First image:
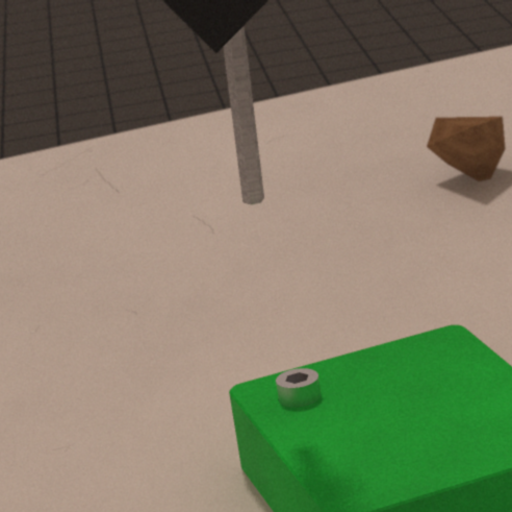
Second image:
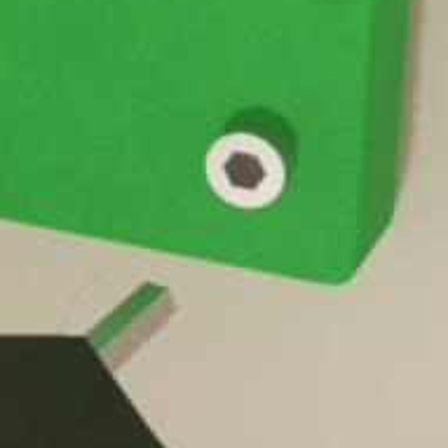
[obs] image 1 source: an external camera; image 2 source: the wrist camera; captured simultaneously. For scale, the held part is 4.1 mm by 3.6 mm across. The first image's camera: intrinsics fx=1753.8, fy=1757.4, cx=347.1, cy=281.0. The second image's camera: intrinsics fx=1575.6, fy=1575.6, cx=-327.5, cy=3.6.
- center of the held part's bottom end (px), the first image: (253, 201)
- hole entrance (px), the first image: (297, 378)
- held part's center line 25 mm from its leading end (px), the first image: (237, 68)
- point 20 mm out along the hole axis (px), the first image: (283, 281)
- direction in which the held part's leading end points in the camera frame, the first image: [0.09, 0.91, 0.41]
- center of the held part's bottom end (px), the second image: (155, 302)
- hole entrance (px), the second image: (244, 170)
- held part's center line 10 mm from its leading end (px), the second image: (112, 342)
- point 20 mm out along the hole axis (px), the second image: (181, 232)
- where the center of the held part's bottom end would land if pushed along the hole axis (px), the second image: (276, 175)
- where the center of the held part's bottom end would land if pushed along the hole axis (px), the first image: (280, 382)

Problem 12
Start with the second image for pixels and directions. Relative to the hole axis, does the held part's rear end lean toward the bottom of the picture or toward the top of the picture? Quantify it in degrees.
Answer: up, 2.0°

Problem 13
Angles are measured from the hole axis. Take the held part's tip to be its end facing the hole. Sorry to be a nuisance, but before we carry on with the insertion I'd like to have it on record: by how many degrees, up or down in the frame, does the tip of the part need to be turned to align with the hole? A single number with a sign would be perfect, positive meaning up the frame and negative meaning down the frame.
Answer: +2.0°

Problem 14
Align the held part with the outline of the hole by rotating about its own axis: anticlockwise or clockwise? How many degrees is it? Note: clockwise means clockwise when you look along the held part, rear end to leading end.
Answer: anticlockwise, 3.7°

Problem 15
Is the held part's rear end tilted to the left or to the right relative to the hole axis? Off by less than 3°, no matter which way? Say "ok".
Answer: ok

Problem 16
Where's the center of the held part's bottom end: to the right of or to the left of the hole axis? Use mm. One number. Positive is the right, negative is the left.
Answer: 3.3

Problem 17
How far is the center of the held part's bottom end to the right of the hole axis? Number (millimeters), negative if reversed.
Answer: 3.3

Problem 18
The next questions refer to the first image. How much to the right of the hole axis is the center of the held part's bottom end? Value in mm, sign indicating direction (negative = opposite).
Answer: -3.1

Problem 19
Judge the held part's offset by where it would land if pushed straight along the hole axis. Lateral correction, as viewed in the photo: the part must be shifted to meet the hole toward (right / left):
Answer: Right
